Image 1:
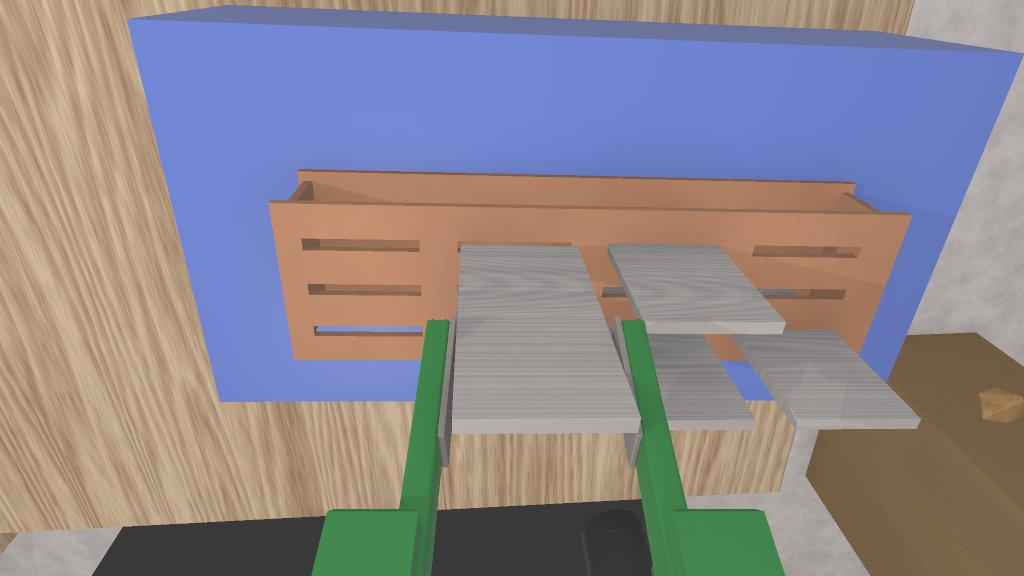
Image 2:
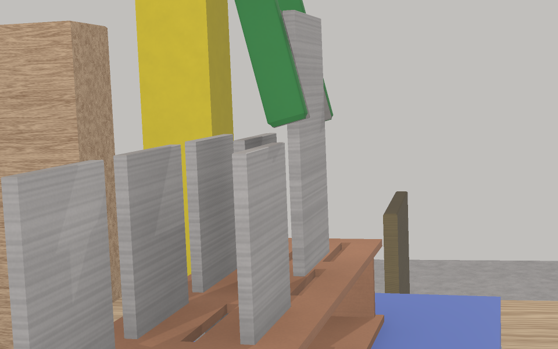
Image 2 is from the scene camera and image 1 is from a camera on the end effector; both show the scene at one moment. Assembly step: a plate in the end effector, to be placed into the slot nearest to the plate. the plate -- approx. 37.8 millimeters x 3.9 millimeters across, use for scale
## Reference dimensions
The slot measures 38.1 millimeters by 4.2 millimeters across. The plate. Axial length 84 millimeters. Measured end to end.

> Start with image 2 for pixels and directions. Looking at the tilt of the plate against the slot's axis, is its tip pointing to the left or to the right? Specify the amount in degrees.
0°

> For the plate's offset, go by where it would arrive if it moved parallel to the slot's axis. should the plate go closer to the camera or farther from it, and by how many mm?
farther from the camera, 2 mm

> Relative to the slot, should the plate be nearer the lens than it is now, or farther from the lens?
Farther

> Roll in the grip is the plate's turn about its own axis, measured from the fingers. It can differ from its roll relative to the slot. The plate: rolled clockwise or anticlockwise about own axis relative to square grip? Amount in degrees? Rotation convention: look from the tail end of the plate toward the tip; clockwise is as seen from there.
clockwise, 2°
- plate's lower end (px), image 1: (519, 250)
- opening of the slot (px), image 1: (514, 247)
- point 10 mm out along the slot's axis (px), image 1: (516, 260)
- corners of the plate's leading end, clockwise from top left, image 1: (460, 244), (577, 245), (576, 256), (460, 255)
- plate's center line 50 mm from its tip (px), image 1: (532, 334)
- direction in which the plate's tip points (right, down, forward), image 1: [-0.05, -0.48, 0.88]
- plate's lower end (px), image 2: (312, 263)
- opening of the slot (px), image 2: (308, 281)
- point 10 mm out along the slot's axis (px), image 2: (307, 252)
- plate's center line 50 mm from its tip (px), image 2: (306, 116)
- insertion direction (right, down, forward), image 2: [0.04, 0.99, 0.11]
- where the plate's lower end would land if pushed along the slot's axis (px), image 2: (313, 282)
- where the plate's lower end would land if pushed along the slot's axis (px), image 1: (518, 242)

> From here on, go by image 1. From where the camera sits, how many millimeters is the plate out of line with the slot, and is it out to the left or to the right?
1 mm, to the right

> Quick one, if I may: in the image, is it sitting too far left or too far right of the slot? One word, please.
right

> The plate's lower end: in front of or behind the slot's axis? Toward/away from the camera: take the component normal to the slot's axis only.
in front
